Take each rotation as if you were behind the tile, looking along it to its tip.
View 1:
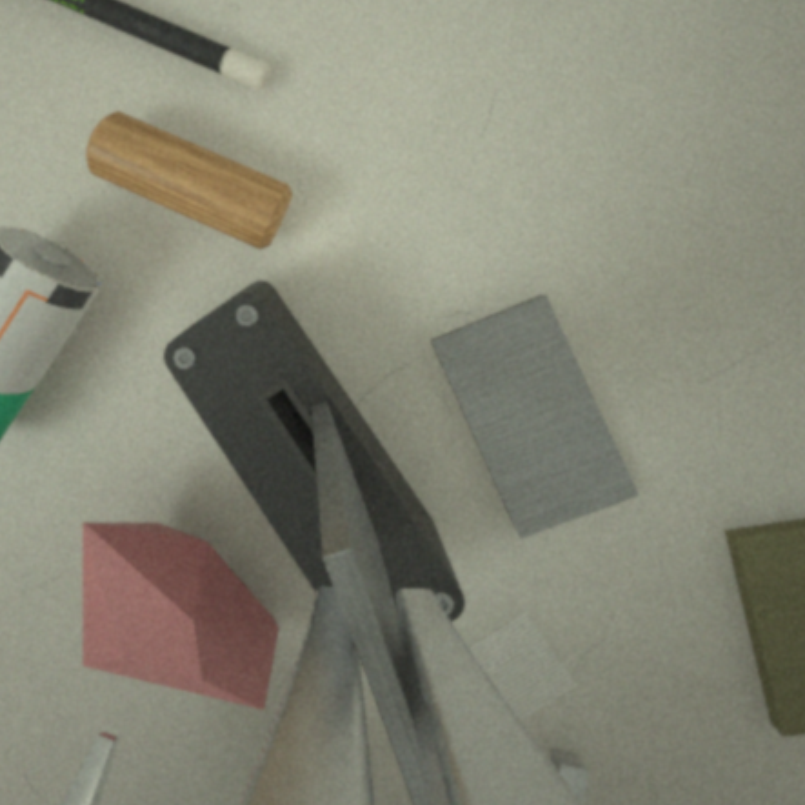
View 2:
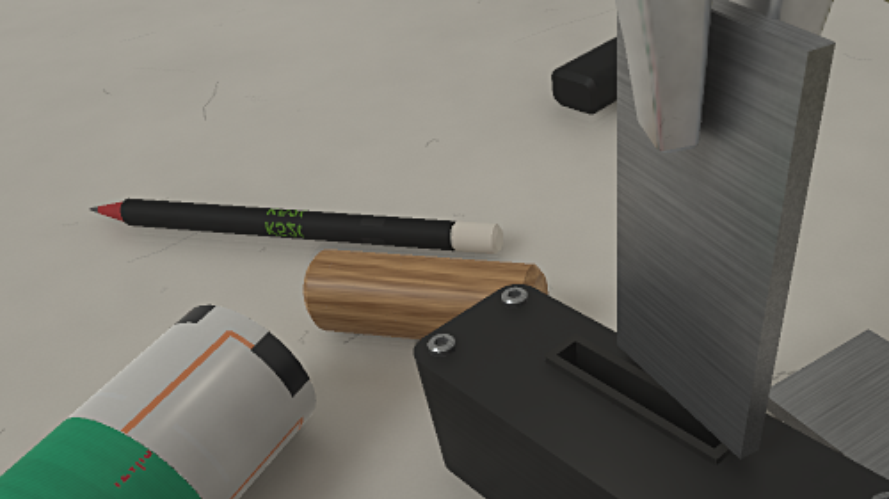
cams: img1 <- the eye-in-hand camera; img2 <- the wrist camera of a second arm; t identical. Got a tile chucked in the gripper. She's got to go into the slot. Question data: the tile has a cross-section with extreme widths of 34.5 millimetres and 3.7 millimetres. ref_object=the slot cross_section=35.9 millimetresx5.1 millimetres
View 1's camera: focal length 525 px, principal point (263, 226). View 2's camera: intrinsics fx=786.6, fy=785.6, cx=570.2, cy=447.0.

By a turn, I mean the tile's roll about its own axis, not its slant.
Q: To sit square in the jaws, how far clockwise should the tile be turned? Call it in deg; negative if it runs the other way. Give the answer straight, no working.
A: 18
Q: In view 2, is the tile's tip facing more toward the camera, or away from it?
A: away
